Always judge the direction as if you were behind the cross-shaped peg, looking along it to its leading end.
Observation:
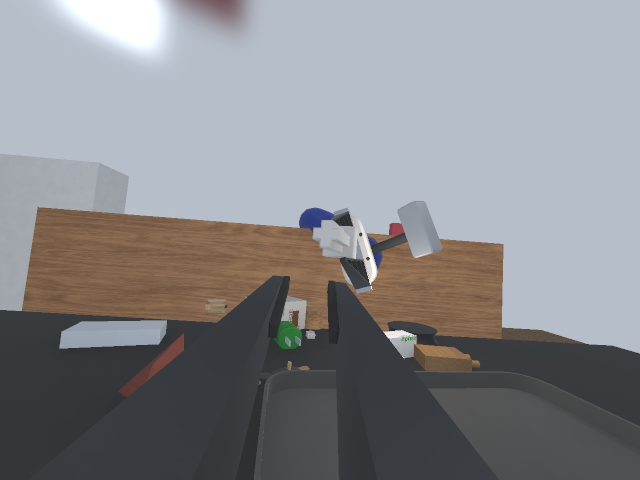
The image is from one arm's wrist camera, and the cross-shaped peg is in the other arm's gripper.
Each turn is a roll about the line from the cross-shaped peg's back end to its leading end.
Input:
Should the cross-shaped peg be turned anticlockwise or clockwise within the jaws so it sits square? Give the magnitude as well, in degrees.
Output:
20.0 degrees clockwise
